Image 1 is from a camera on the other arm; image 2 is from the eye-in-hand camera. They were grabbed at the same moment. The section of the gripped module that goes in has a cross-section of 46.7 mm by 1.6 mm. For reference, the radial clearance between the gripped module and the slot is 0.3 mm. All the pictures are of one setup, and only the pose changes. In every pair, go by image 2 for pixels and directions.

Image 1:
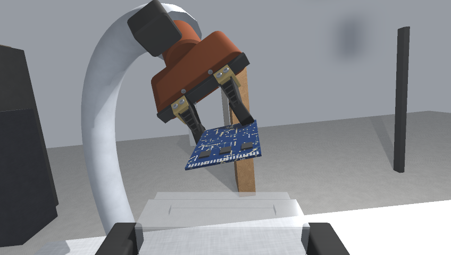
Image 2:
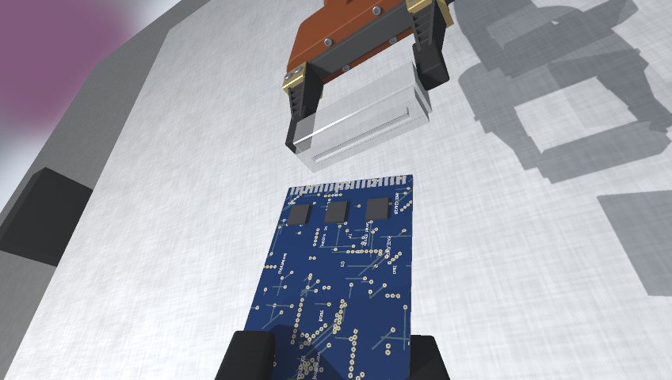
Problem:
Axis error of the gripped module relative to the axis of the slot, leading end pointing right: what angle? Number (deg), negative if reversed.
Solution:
6

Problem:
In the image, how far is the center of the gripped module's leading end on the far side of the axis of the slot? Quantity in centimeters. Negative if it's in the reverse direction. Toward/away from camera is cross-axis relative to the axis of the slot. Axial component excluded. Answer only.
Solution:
-0.6

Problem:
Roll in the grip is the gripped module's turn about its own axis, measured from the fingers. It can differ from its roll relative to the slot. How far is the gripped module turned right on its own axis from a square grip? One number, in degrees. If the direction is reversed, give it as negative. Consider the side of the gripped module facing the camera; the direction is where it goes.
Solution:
-20

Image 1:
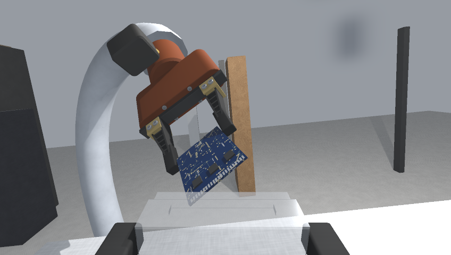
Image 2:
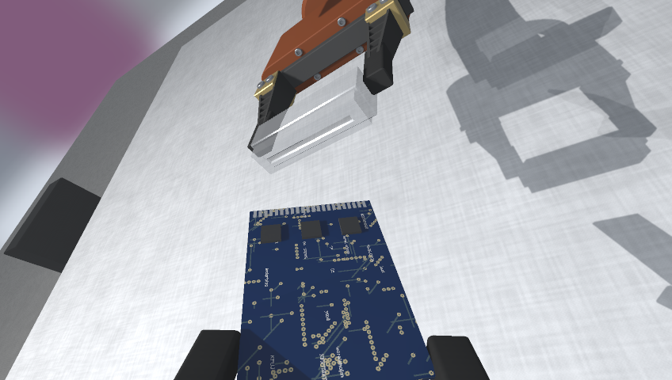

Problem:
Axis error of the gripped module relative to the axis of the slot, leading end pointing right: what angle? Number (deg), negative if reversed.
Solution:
-12

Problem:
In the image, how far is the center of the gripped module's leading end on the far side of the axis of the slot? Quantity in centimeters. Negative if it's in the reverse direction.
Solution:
0.4

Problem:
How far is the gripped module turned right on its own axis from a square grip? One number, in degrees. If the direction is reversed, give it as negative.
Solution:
0

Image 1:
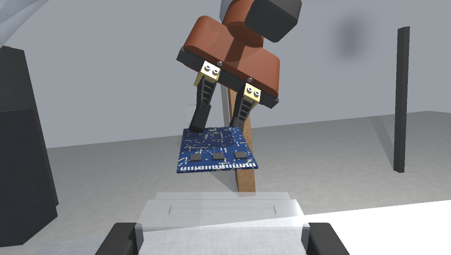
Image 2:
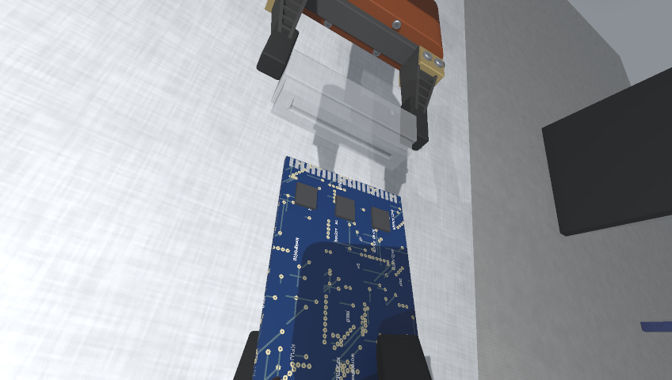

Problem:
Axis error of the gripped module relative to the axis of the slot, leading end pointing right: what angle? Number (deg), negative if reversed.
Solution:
-7

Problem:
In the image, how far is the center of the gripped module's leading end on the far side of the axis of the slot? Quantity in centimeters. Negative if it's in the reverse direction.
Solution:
-0.3

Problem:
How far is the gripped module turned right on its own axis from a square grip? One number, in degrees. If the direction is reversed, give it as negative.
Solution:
28

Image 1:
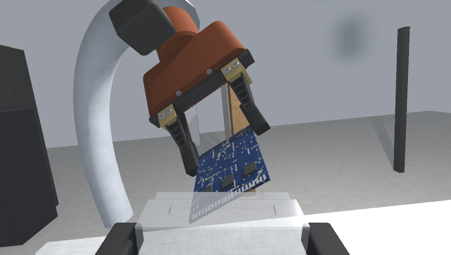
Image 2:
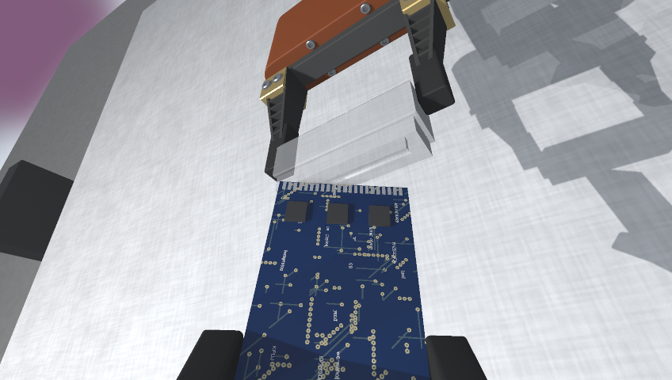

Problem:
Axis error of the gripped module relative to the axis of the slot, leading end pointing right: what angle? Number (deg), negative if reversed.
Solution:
2

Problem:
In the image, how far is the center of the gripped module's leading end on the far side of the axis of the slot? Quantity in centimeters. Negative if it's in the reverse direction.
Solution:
0.2

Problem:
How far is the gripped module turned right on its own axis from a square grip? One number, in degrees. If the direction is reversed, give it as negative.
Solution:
0

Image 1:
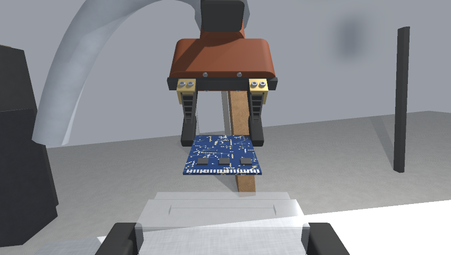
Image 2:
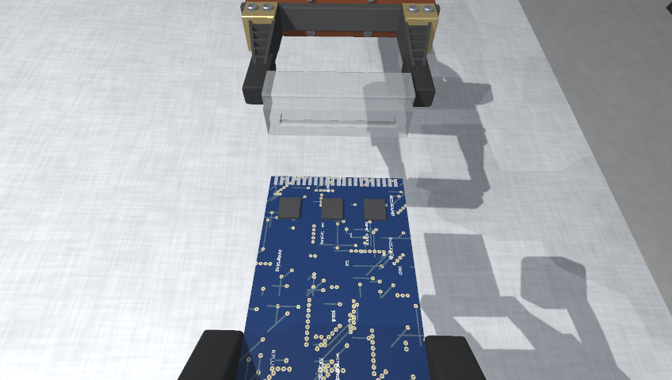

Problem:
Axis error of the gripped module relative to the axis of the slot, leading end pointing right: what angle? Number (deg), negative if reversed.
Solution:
0

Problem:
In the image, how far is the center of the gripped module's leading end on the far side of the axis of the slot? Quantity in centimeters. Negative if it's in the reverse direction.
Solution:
0.0

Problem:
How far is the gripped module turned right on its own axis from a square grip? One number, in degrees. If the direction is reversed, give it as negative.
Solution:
0

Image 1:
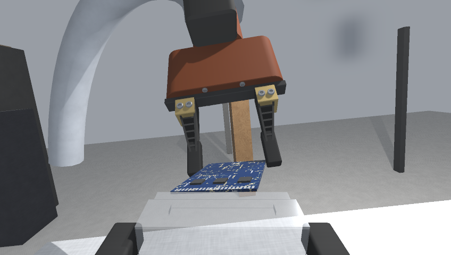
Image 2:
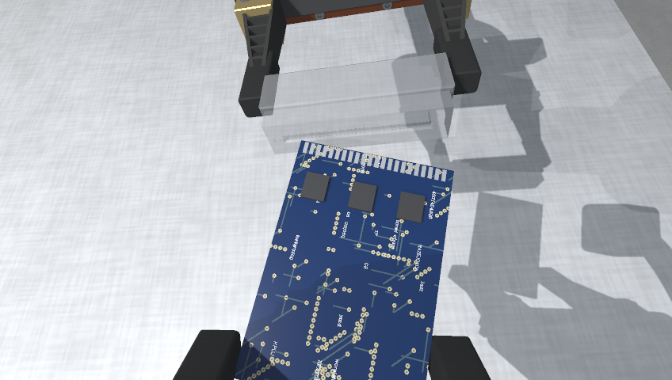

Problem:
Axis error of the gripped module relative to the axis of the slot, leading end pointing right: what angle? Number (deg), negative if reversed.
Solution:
14

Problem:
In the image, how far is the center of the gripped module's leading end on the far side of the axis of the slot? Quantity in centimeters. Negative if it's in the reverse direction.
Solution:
0.0

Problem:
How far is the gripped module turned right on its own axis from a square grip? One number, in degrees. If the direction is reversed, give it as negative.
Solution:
-2
